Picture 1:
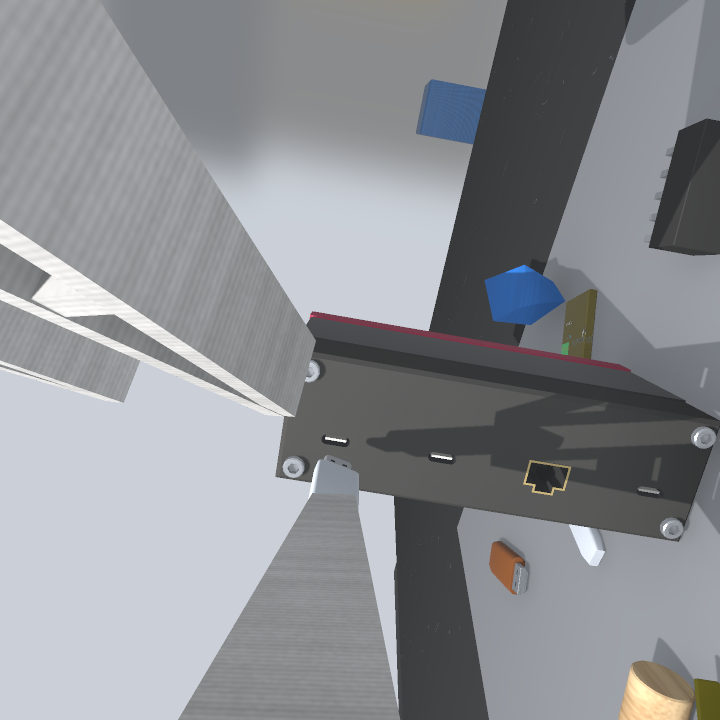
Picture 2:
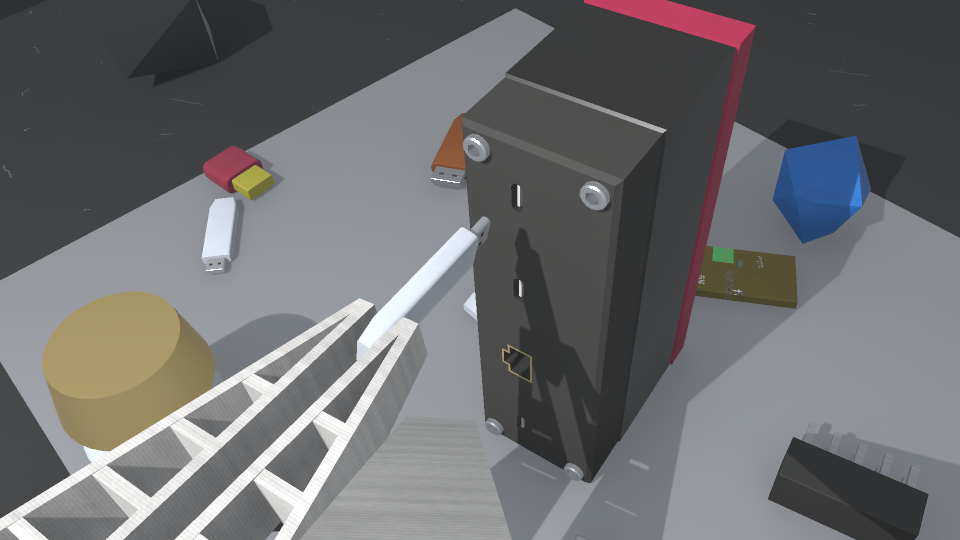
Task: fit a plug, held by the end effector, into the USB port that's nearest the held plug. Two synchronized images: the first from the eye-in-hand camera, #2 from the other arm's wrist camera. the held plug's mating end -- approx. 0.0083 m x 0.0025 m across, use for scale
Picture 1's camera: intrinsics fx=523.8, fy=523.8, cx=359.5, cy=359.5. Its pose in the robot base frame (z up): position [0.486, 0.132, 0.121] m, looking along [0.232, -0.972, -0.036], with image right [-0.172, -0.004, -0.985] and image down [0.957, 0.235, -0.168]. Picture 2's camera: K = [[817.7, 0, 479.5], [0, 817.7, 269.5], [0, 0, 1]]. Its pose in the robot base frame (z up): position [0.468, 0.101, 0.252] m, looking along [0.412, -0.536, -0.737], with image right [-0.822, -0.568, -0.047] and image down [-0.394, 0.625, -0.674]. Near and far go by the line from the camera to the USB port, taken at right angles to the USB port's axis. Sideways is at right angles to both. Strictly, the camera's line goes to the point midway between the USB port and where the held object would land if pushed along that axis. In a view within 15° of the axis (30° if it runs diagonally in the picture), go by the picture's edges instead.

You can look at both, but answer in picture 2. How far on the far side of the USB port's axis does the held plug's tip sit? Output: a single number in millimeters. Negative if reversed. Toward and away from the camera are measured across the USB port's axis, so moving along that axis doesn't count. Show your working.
Picture 2: tip at (484, 227), USB port at (516, 198)
Picture 1: tip at (337, 462), USB port at (335, 440)
Let g be the gap along the axis, d the offset away from picture 2's camera, and s the offset to the right in picture 2
s ≈ -0.7 mm
In picture 2 it looks 10.2 mm out along the axis: 0.79 g + 0.61 d = 10.2
In picture 1 it looks 1.4 mm across the axis (right is positive): 0.83 d + 0.55 s = 1.4
Solving: g = 11.3 mm, d = 2.2 mm
Answer: 2.2
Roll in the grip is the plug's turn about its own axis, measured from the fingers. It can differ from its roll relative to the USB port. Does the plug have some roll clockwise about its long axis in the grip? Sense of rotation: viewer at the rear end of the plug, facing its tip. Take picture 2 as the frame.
Yes
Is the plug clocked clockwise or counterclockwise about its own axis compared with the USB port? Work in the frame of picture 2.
Clockwise
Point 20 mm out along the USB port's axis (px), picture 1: (332, 468)
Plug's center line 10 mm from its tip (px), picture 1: (336, 477)
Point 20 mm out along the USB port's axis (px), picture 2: (469, 248)
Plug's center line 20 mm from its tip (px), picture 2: (434, 281)
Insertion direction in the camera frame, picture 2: [0.57, -0.62, 0.54]
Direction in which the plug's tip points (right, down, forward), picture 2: [0.57, -0.62, 0.54]
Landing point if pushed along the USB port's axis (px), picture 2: (511, 200)
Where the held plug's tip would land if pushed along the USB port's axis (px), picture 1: (339, 446)
